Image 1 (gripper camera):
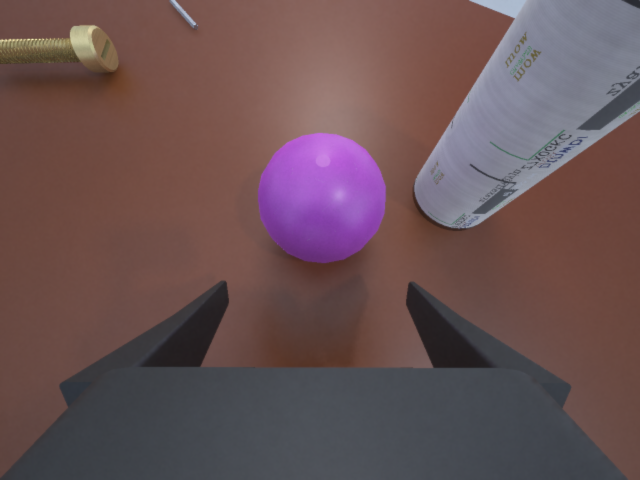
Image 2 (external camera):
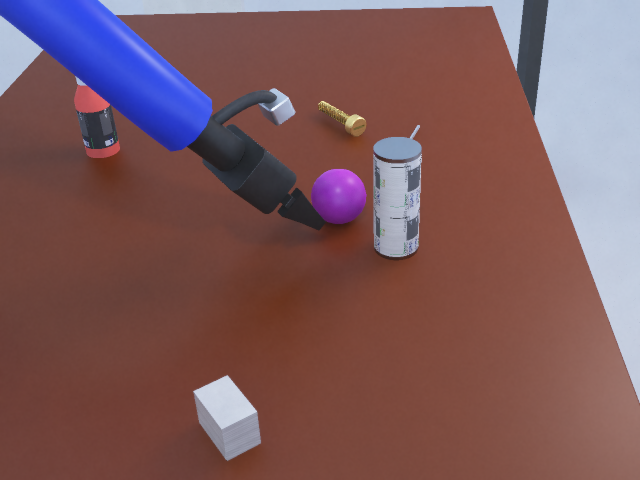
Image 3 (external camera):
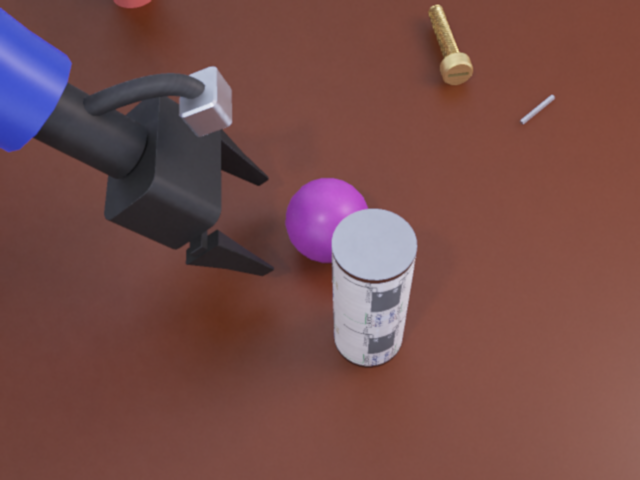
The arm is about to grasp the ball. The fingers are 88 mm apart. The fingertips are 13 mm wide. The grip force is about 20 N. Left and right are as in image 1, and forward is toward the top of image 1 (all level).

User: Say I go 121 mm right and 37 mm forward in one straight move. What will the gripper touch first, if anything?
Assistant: The ball
